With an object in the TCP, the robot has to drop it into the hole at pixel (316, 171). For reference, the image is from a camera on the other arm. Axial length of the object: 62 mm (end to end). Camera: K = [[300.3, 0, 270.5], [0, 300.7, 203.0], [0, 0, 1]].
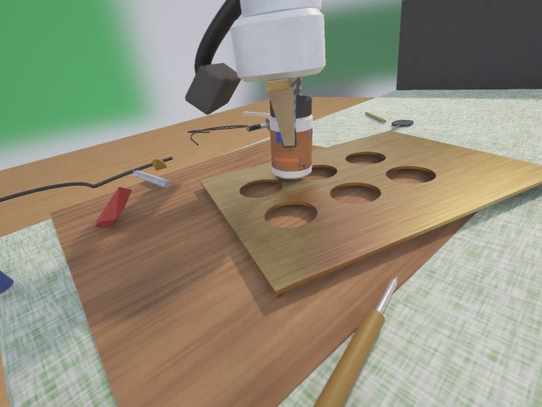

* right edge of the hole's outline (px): (337, 170)
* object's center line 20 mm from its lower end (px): (291, 150)
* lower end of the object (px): (291, 171)
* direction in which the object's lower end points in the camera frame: [0.05, 0.88, 0.48]
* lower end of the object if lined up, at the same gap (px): (316, 170)
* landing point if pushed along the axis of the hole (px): (291, 173)

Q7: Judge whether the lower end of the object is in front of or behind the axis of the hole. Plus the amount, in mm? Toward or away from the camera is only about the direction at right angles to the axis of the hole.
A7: Can't tell exactly from this view: somewhere between 4 mm in front and 6 mm behind. I'd look again from closer, or from another side.
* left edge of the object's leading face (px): (274, 172)
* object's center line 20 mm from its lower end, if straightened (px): (289, 150)
